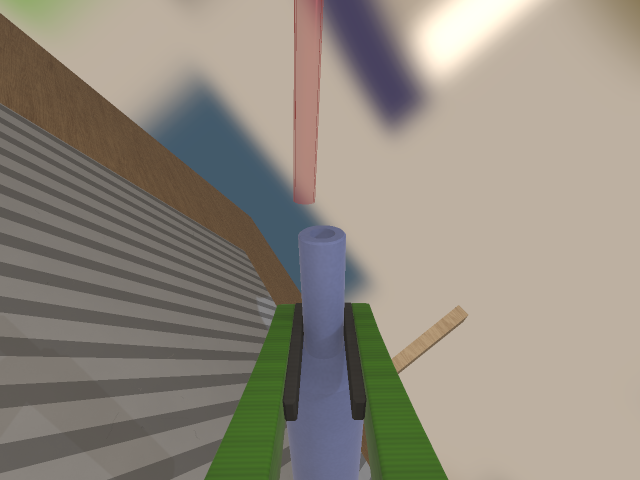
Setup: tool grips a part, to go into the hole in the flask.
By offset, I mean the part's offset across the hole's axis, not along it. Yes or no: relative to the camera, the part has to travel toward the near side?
Yes

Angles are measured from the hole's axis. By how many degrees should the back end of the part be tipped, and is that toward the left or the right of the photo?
4°, toward the left.

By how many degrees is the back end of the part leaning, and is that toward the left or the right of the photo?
4°, toward the right.

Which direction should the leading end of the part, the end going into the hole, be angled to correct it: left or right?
right

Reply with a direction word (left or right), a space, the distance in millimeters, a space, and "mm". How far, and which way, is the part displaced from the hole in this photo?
left 3.5 mm

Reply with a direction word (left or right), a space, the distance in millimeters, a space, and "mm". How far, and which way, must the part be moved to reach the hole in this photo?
right 3.5 mm

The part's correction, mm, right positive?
3.5 mm
